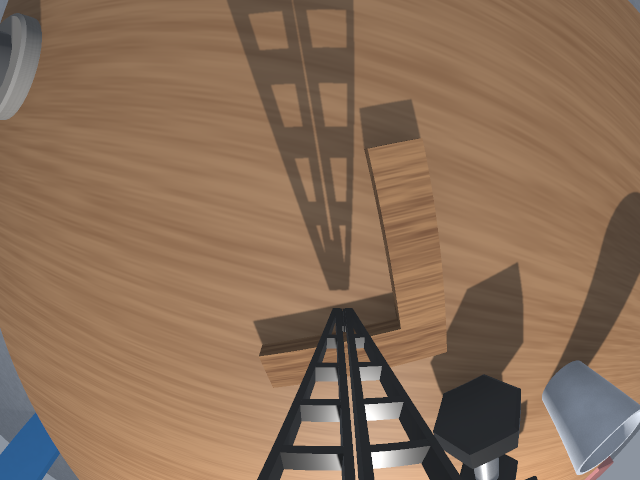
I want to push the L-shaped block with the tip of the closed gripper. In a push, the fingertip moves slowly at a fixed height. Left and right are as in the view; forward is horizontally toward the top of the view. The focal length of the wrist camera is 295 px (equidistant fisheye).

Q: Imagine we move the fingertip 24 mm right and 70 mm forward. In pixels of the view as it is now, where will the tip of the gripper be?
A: [395, 181]

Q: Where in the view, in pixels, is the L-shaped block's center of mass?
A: [379, 303]

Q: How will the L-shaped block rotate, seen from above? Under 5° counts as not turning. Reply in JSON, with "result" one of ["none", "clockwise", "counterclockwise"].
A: {"result": "clockwise"}
